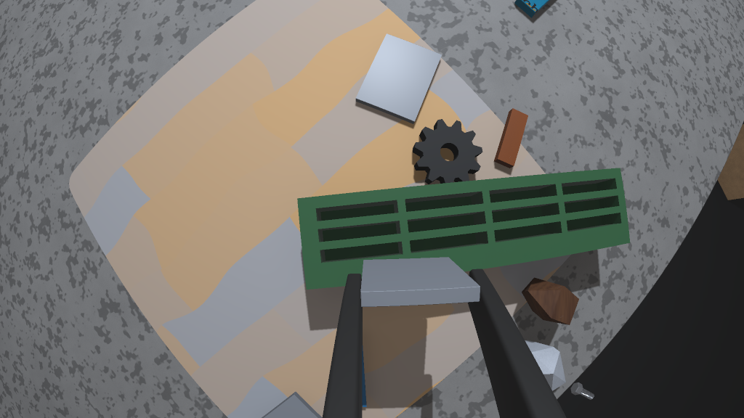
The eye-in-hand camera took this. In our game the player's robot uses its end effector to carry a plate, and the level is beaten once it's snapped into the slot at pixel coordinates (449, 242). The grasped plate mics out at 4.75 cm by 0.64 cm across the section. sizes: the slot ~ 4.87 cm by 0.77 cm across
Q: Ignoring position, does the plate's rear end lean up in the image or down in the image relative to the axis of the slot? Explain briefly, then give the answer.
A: Leading end at (406, 264)
50 mm back along its center line: (417, 288)
If it were straight, that would be at (420, 271)
The difference has a component of 17.5 px down in the image
At about 2.33 px/mm, that's 17.5 / 2.33 = 7.5 mm
Its rear end leans asin(7.5 / 50) = 9° that way, so its leading end points up in the image
=> Down
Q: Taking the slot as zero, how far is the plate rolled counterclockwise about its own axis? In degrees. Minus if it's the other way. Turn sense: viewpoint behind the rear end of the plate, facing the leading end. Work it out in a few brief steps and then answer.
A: Across its leading end, its midline runs from (363, 265) to (448, 262)
Matched to the slot, that would run from (363, 268) to (448, 259)
So it's rolled about 5° clockwise
=> -5
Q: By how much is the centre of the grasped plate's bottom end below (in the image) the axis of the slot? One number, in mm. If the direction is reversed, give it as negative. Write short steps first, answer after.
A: Leading end at (406, 264), slot at (449, 242)
Gap along the axis ≈ 14.1 mm
Pushed straight in, it lands at (403, 262)
Its miss has a component of 20.1 px down in the image
Scale that way ≈ 1.67 px/mm
Offset = 20.1 / 1.67 = 12.0 mm
=> 12.0
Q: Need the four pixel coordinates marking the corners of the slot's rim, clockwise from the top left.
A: (409, 240), (487, 231), (488, 243), (410, 253)
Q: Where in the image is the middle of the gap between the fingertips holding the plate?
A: (415, 285)
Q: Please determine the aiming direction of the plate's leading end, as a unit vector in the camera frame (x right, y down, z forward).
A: [0.00, -0.06, 1.00]
